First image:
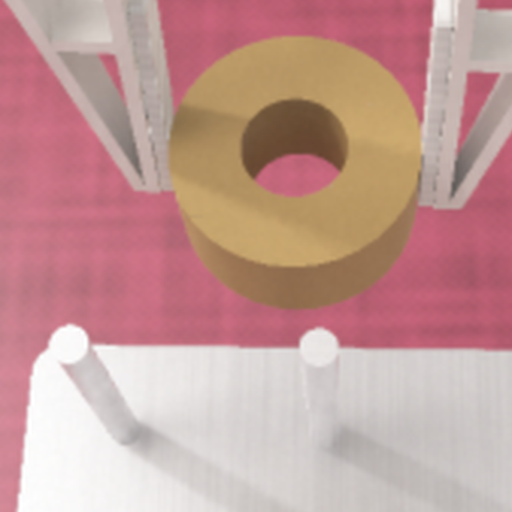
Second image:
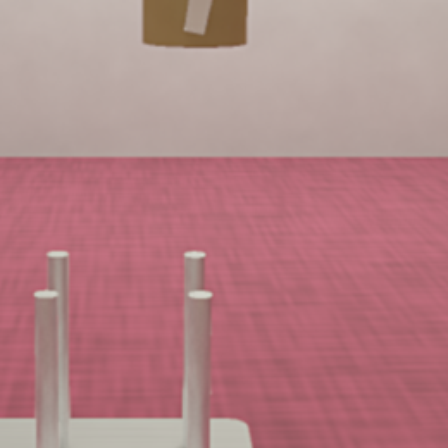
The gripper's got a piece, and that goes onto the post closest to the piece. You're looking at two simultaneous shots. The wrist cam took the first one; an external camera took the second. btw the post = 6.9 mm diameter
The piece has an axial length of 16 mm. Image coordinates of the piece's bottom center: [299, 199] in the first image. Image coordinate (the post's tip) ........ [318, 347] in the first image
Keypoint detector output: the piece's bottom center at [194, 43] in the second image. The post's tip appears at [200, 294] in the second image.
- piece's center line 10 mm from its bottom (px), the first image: [296, 166]
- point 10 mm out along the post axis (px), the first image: [317, 330]
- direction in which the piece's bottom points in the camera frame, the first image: [0.06, 0.40, 0.91]
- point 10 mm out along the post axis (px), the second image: [200, 261]
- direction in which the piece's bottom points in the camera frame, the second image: [-0.01, 0.99, 0.17]
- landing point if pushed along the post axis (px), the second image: [191, 293]
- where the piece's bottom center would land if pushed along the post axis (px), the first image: [313, 360]
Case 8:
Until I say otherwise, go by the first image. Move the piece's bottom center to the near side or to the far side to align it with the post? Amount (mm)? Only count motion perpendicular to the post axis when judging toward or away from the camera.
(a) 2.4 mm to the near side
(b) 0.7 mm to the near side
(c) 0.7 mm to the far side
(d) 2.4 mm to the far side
d
